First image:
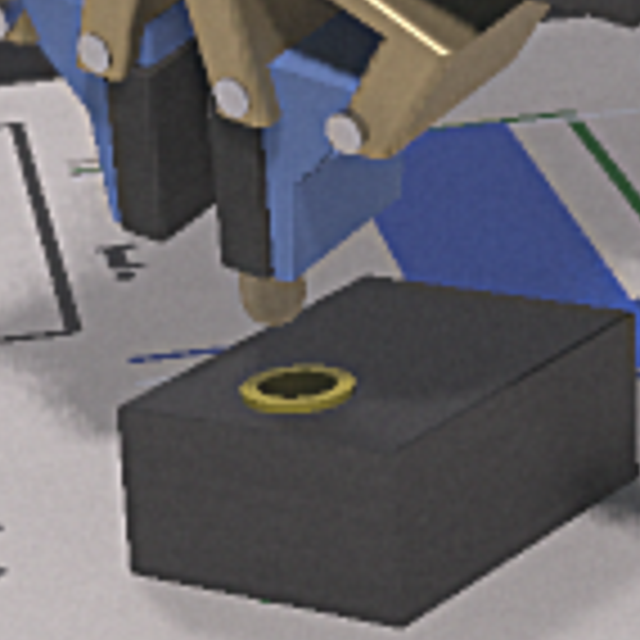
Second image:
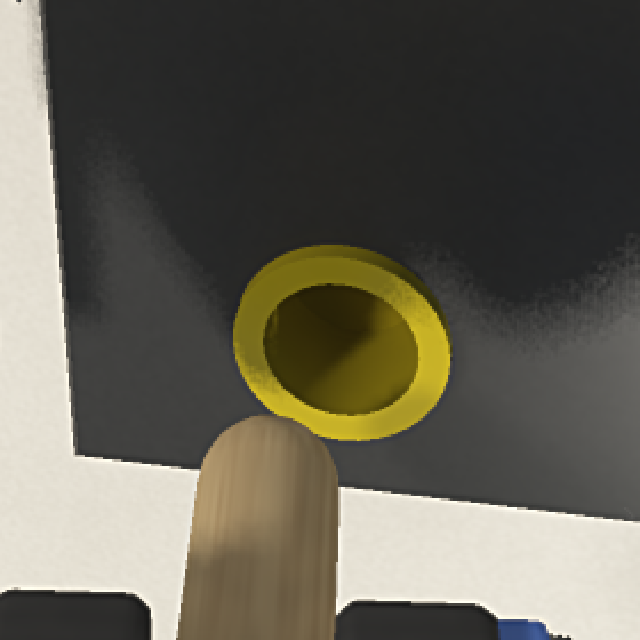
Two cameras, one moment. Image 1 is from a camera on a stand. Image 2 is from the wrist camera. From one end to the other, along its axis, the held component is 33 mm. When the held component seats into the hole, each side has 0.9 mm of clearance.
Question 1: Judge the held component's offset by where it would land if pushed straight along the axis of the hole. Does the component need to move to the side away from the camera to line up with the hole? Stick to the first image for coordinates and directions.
No
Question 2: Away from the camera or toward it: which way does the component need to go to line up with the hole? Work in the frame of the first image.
toward
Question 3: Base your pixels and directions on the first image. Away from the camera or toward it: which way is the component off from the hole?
away
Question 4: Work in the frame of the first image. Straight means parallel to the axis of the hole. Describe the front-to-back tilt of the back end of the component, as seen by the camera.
Leaning toward the camera
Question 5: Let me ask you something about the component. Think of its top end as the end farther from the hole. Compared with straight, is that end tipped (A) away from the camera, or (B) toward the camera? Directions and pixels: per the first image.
B
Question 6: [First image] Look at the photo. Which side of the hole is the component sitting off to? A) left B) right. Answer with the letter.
A
